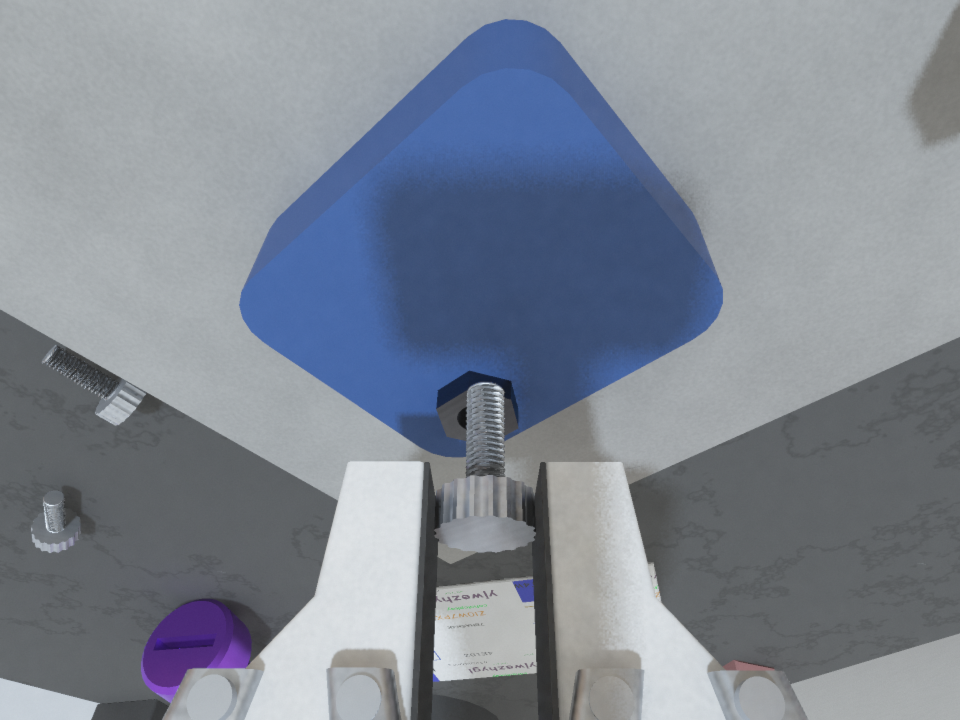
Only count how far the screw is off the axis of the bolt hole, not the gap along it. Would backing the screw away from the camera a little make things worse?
No

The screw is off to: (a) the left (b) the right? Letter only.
b

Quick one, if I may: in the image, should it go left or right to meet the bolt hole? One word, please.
left

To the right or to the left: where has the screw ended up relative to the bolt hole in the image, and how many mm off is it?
To the right, 1 mm

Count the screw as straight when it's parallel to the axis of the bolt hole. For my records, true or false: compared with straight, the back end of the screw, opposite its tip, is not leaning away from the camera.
False

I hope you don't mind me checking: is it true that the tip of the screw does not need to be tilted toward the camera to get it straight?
Yes

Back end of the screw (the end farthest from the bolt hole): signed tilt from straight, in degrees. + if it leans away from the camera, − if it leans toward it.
11°
